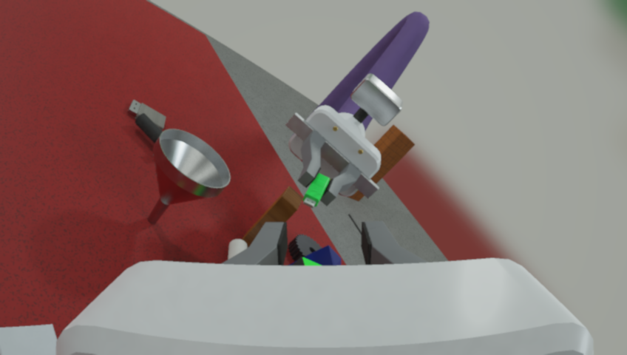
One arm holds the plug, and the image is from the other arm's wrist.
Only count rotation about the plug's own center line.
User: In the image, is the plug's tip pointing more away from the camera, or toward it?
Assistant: Toward
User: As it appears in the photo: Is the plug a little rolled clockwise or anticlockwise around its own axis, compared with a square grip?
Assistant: Anticlockwise
